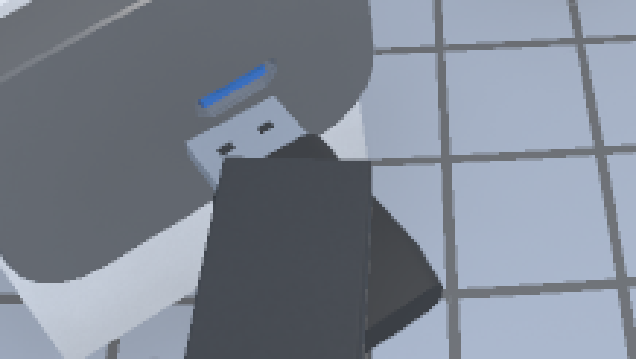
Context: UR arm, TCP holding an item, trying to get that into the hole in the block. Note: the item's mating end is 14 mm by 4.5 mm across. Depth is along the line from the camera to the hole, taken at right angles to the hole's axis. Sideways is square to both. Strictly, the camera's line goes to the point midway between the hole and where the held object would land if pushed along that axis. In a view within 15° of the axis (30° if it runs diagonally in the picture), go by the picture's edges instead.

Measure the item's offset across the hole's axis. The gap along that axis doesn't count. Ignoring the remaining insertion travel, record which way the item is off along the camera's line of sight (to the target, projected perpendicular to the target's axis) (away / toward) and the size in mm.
Toward, 8 mm
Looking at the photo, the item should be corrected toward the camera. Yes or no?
No
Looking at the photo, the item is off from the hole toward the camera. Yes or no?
Yes
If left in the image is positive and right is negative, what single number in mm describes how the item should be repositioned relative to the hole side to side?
-4 mm
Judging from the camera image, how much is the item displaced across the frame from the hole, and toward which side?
4 mm toward the left
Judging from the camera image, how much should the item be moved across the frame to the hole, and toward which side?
4 mm toward the right
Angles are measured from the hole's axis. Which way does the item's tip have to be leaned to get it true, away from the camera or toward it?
Away
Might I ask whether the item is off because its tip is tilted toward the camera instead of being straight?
Yes
